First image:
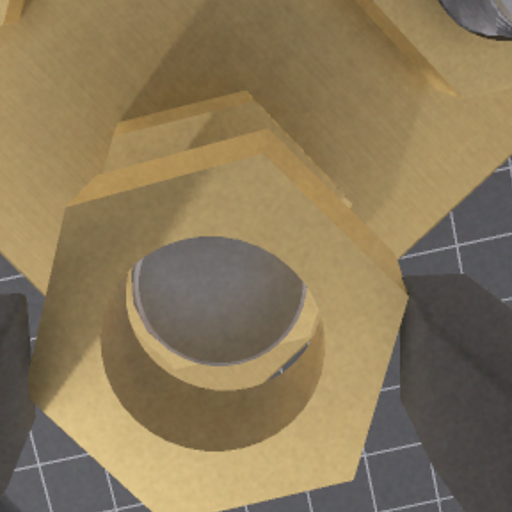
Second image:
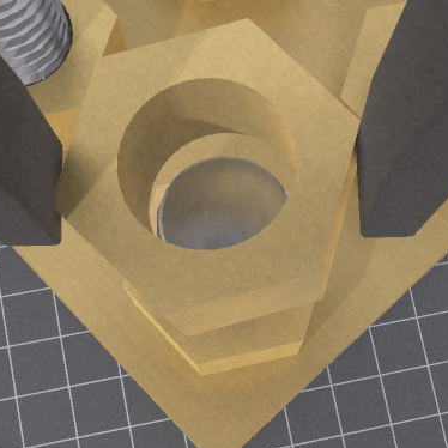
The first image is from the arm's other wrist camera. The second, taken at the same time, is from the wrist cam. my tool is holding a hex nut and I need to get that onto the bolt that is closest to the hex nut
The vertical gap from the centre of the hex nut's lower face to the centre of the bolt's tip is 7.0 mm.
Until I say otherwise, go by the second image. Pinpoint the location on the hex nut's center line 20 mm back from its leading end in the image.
(207, 163)
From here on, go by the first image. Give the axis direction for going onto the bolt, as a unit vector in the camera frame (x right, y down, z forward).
[-0.03, -0.21, 0.98]
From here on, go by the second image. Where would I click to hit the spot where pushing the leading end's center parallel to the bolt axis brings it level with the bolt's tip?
(226, 218)
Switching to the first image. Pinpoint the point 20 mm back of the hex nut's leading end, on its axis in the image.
(212, 345)
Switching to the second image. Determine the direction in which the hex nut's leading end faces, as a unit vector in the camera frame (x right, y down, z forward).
[0.02, 0.16, 0.99]
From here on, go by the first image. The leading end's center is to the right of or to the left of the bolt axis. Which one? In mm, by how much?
0.0 mm
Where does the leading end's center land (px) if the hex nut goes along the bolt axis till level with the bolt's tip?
(221, 284)
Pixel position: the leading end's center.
(223, 297)
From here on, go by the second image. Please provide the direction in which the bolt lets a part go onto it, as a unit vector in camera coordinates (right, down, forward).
[-0.09, 0.18, 0.98]
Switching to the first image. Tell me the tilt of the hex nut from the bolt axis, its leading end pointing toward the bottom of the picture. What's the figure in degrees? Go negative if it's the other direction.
-1
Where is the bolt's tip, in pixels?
(221, 284)
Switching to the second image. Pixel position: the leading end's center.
(225, 205)
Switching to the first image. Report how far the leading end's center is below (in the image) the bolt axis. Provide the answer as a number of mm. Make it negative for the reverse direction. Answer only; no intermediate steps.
0.0
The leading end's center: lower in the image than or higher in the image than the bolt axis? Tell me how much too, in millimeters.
0.0 mm
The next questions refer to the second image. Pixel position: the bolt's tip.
(226, 218)
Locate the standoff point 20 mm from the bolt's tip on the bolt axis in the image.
(222, 178)
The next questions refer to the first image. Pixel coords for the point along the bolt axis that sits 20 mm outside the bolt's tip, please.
(227, 324)
